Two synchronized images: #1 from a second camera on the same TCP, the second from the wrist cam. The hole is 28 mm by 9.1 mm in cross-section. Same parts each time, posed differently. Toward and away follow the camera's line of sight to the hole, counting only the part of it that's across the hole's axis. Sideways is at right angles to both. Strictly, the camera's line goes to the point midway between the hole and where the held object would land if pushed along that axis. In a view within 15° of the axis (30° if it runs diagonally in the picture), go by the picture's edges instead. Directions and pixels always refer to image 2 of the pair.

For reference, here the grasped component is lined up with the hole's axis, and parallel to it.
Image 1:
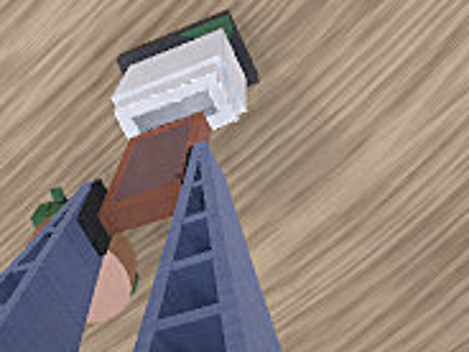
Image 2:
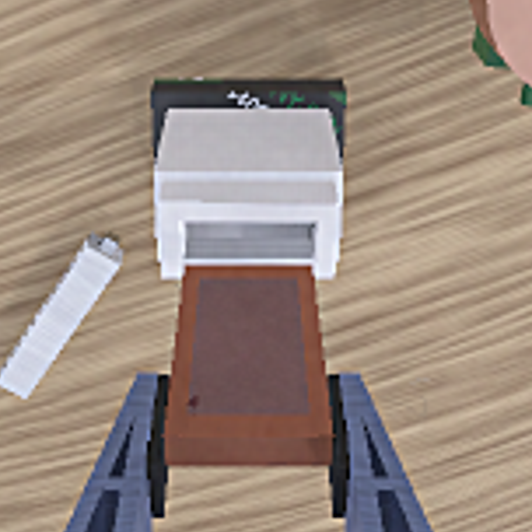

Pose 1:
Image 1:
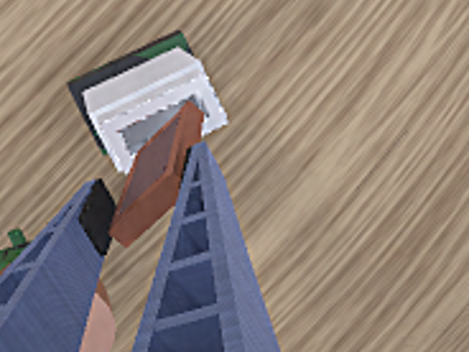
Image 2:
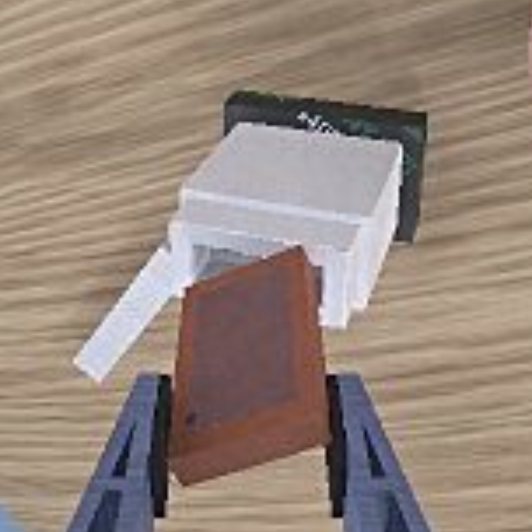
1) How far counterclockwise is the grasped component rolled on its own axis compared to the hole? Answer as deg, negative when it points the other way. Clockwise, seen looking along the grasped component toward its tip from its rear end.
24

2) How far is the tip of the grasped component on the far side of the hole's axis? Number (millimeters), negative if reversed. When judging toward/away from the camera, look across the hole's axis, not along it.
-2
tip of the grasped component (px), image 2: (248, 278)
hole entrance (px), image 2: (256, 275)
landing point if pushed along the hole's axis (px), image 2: (255, 267)
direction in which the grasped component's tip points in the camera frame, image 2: [0.00, -0.35, 0.94]
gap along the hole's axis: 4 mm
